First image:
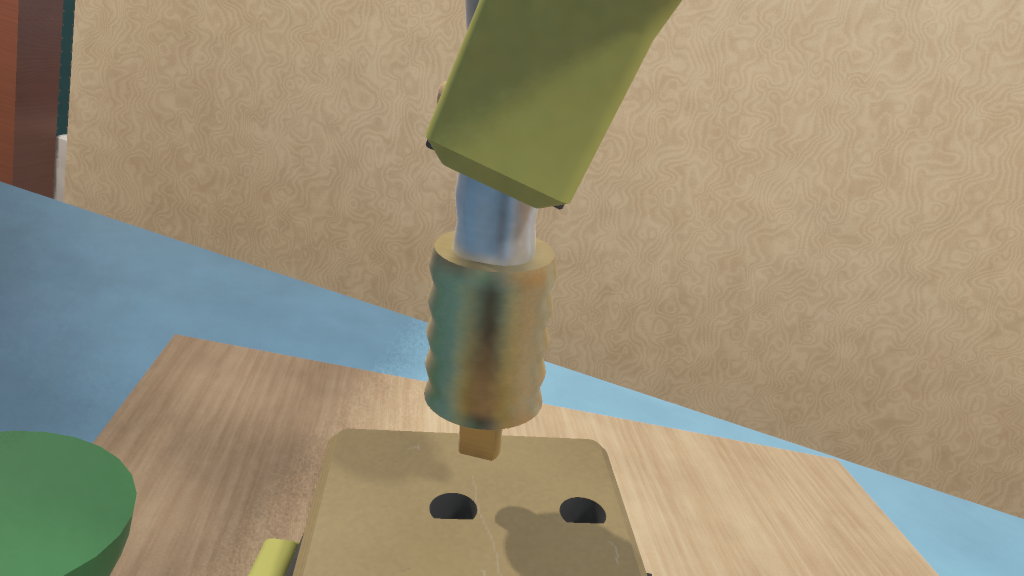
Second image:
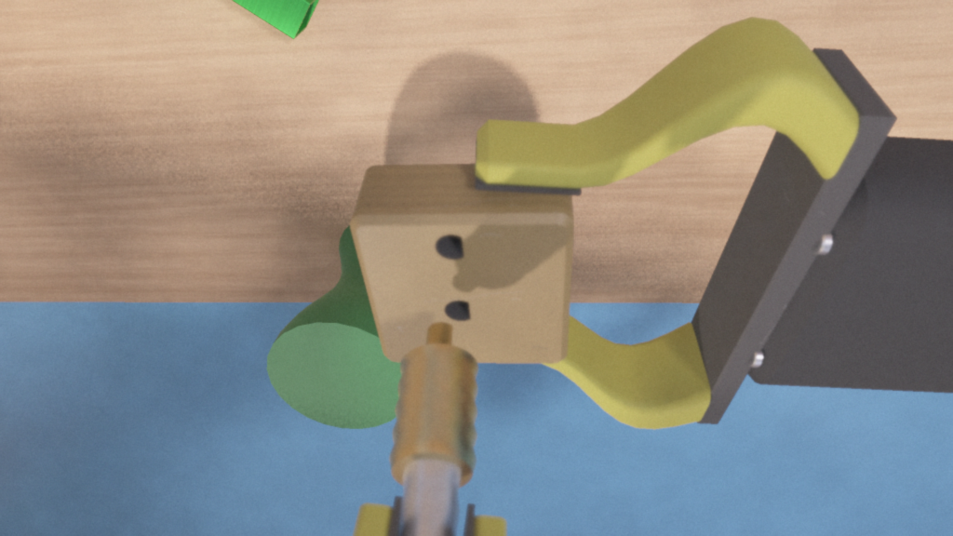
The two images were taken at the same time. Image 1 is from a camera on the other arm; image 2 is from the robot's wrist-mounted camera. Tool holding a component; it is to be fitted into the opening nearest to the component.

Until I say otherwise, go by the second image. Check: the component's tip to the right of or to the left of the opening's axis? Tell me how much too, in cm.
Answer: Left, 0.3 cm
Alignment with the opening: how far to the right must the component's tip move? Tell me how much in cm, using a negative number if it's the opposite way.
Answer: 0.3
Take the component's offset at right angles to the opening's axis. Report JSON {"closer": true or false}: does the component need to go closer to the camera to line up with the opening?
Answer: {"closer": false}
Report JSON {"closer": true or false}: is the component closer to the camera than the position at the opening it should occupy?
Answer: {"closer": true}
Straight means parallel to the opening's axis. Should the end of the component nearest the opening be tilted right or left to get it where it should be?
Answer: right
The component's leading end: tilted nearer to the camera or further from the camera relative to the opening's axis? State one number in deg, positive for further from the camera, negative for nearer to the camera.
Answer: -1.3
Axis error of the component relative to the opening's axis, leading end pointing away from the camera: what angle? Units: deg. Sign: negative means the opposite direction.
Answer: -1.3
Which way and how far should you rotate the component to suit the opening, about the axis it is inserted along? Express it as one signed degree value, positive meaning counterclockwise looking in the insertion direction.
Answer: +19.0°
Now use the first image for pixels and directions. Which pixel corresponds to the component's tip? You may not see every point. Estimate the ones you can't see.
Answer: [479, 450]
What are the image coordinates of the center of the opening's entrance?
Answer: [453, 508]
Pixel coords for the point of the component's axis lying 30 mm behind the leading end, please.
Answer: [495, 234]
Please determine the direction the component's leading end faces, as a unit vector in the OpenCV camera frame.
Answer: [-0.08, 0.90, 0.43]
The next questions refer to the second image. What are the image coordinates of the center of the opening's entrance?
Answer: [460, 310]
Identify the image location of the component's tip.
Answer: [441, 330]
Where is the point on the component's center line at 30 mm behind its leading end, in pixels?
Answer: [431, 483]
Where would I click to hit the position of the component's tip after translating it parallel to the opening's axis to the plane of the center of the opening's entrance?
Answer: [445, 301]
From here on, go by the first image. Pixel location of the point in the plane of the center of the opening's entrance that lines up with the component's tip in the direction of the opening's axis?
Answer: [474, 495]
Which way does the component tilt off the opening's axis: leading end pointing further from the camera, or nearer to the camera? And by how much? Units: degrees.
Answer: Further, 2.4°
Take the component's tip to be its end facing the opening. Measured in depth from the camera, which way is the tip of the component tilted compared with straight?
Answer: Away from the camera
